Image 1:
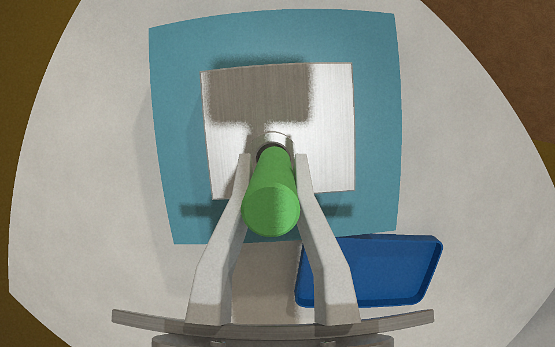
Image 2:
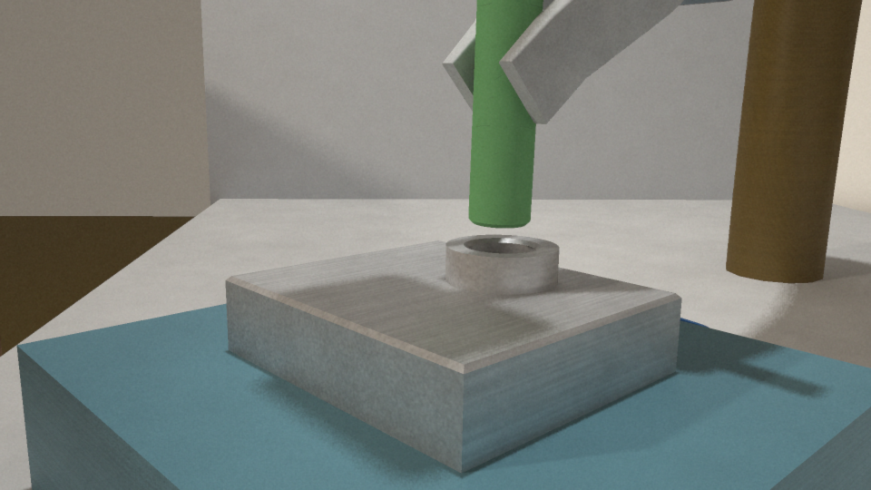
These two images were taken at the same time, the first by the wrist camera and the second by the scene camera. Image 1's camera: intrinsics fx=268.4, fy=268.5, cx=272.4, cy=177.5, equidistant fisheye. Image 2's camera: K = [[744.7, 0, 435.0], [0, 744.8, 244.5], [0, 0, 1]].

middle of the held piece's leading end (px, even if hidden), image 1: (274, 161)
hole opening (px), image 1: (272, 159)
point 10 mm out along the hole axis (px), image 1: (272, 162)
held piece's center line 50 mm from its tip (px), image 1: (272, 183)
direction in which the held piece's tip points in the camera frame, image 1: [0.02, -0.25, 0.97]
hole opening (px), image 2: (502, 245)
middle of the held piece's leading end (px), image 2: (499, 222)
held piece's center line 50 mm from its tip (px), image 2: (507, 56)
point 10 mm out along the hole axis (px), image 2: (503, 213)
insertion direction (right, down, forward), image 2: [-0.01, 0.98, 0.20]
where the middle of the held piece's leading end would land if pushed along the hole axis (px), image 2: (498, 244)
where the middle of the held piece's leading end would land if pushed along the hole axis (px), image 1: (274, 159)
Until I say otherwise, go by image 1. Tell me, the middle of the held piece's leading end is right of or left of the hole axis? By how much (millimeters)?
right, 1 mm
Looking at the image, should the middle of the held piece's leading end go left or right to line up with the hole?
left
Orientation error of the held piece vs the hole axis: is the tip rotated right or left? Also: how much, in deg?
right, 1 degree
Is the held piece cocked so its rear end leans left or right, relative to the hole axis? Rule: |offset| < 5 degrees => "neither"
neither
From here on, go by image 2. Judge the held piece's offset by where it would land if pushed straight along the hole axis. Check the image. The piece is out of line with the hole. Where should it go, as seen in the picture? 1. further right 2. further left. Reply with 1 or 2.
1
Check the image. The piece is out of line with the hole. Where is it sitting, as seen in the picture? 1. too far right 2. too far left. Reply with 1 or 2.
2
